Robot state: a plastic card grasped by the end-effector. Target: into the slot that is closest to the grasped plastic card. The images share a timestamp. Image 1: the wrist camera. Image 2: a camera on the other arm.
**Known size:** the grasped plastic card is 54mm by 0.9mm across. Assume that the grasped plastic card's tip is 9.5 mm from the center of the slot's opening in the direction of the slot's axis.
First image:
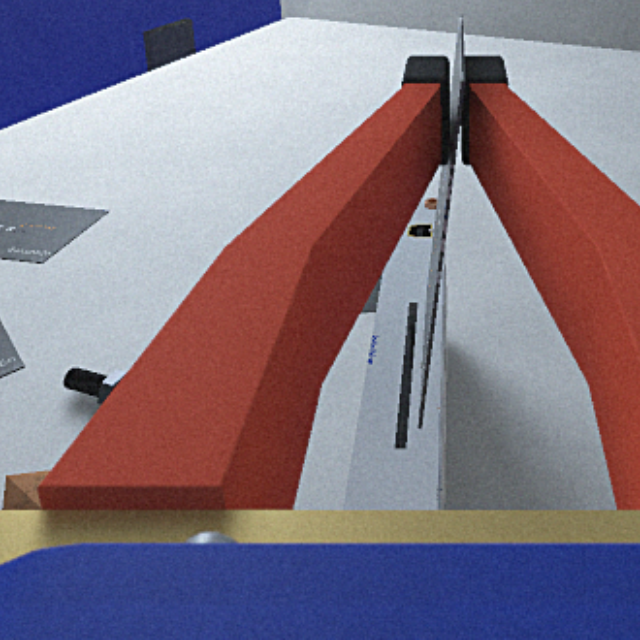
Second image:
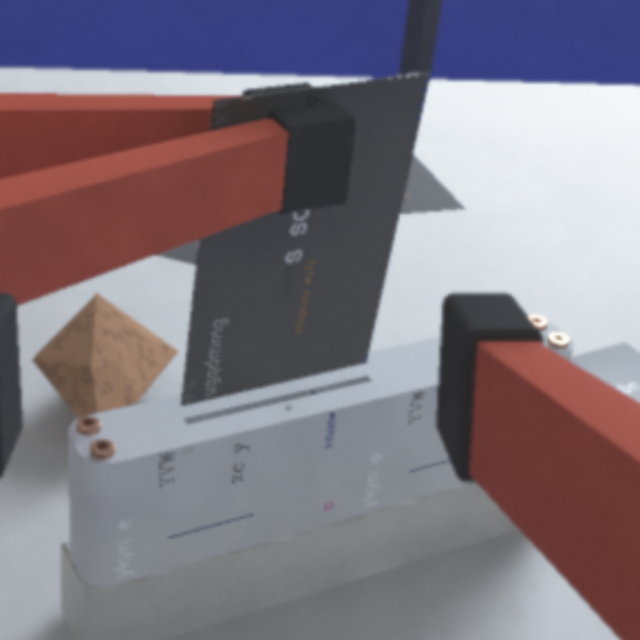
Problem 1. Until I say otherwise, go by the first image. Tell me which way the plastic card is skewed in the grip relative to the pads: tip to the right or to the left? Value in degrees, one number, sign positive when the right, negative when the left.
-7

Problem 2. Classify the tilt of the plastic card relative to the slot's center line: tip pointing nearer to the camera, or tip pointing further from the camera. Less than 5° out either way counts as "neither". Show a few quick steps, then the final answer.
Tip at (424, 348)
50 mm back along its center line: (445, 181)
If it were straight, that would be at (422, 179)
The difference has a component of 1.3 px nearer to the camera
At about 1.86 px/mm, that's 1.3 / 1.86 = 0.7 mm
Its rear end leans asin(0.7 / 50) = 1° that way, so its tip points further from the camera
=> neither

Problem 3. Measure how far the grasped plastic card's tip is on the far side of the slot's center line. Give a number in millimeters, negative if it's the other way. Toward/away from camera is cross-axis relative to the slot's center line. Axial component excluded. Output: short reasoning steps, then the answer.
The first image: tip at (424, 348), slot at (407, 365)
The second image: tip at (276, 383), slot at (280, 399)
Let g be the gap along the axis, d the offset away from the first image's camera, and s the offset to the right in the first image
s ≈ 4.7 mm
In the first image it looks 3.9 mm out along the axis: 0.76 g + 0.65 d - 0.01 s = 3.9
In the second image it looks -1.5 mm across the axis (right is positive): 0.82 d + 0.57 s = -1.5
Solving: g = 9.6 mm, d = -5.1 mm
=> -5.1

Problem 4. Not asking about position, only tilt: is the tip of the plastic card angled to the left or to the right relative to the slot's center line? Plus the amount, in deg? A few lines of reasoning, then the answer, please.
Tip at (424, 348)
50 mm back along its center line: (445, 181)
If it were straight, that would be at (422, 179)
The difference has a component of 22.9 px to the right
At about 4.04 px/mm, that's 22.9 / 4.04 = 5.7 mm
Its rear end leans asin(5.7 / 50) = 7° that way, so its tip points to the left
=> left, 7°

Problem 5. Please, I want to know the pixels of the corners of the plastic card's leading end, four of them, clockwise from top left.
(426, 290), (429, 290), (422, 425), (418, 424)

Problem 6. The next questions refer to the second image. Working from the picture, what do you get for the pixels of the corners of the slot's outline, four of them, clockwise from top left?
(182, 418), (367, 375), (372, 380), (187, 424)

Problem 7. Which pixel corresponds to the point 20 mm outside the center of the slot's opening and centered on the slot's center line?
(287, 336)

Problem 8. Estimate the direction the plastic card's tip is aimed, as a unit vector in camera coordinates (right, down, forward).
[-0.10, 0.80, 0.59]

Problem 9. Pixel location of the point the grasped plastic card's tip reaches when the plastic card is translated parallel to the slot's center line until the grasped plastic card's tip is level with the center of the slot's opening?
(273, 413)

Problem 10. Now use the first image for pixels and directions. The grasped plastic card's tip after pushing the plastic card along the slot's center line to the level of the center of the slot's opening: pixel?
(425, 378)
